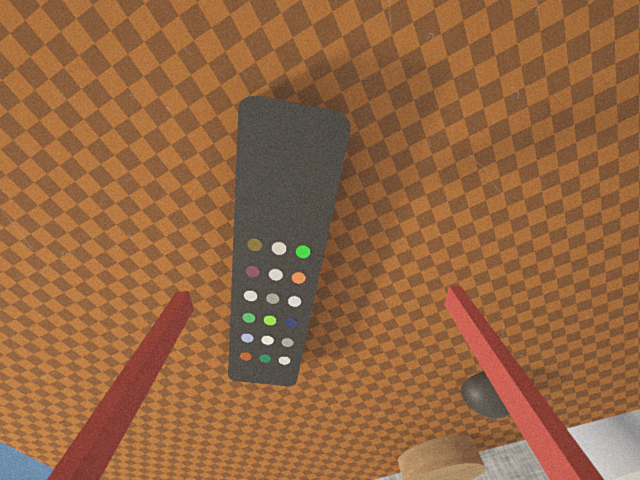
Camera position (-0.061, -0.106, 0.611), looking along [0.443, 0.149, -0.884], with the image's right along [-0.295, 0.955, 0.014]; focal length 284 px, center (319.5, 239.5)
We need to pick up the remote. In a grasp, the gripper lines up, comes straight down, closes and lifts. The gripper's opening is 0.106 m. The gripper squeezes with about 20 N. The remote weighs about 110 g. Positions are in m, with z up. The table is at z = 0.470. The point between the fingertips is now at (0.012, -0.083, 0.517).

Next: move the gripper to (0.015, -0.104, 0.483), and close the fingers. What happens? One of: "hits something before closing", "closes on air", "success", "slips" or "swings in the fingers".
success

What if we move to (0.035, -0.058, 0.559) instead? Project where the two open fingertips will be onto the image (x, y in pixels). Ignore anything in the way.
(214, 448) and (528, 441)

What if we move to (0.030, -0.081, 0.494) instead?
(208, 297) and (413, 293)

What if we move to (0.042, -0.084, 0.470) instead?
(215, 286) and (389, 283)

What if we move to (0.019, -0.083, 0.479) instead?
(217, 264) and (411, 261)

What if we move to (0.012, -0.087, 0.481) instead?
(209, 253) and (411, 249)

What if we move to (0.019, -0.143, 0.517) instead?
(36, 277) and (303, 272)

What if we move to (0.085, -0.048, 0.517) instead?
(244, 413) and (436, 409)

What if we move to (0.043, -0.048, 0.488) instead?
(268, 320) and (452, 316)
